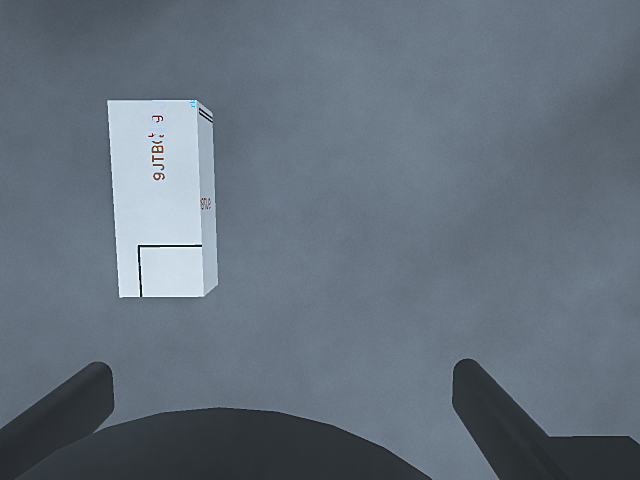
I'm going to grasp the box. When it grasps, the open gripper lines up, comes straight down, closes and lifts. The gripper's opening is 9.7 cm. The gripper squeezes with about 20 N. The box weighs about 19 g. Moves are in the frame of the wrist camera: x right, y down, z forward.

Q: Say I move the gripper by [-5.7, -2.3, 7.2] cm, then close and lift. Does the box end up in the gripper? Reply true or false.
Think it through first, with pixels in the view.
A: Open fingertips: [74, 282] and [280, 281]
Their height above the table: 0.9 cm
Way in: clear.
The fingers overlap it by 1.5 cm from their tips.
Width at the pads: 3.6 cm
Once gripped, the pads press on it head-on.
Weight: about 19 g
Center of mass: [167, 200], 3.8 cm horizontally from the middle of where it's gripped
The pads can hold that.
Answer: true

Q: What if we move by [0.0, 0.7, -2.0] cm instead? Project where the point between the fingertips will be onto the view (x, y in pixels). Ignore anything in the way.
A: [276, 446]

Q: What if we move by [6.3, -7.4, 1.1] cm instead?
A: [486, 139]

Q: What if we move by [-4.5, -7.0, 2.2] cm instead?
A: [159, 158]

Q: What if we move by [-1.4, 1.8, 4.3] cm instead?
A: [257, 391]

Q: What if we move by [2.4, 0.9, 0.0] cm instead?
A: [365, 416]

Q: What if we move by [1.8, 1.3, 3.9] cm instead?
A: [340, 383]

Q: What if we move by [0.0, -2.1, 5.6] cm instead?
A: [295, 289]
